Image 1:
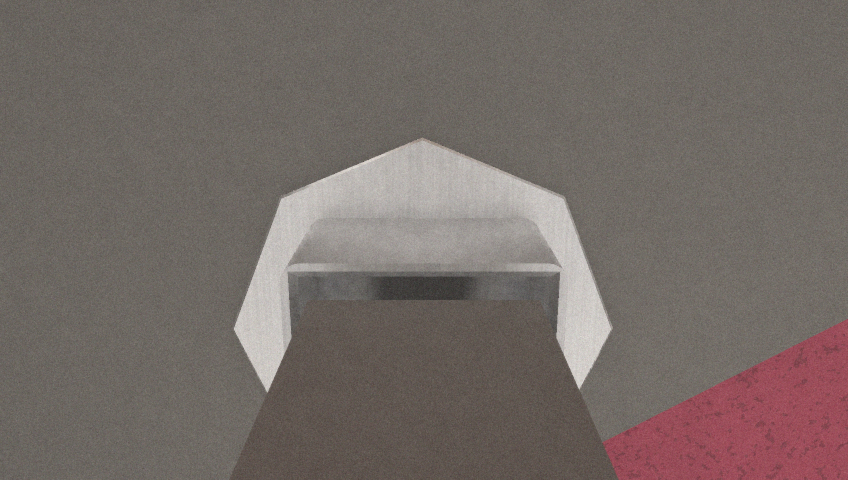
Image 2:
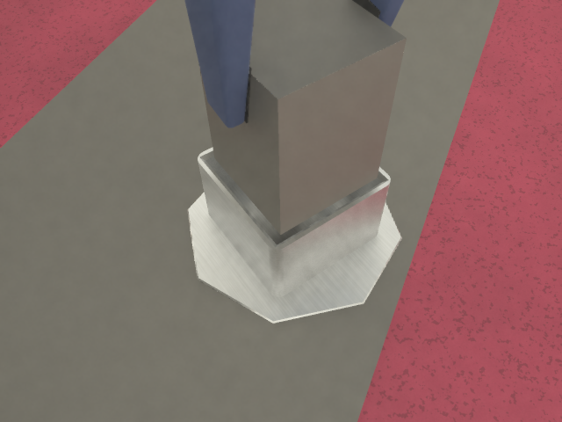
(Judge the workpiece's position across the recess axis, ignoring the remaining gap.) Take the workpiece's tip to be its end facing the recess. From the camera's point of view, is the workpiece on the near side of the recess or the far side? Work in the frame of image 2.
The near side.
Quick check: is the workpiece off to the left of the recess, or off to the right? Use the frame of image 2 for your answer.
It's off to the right.
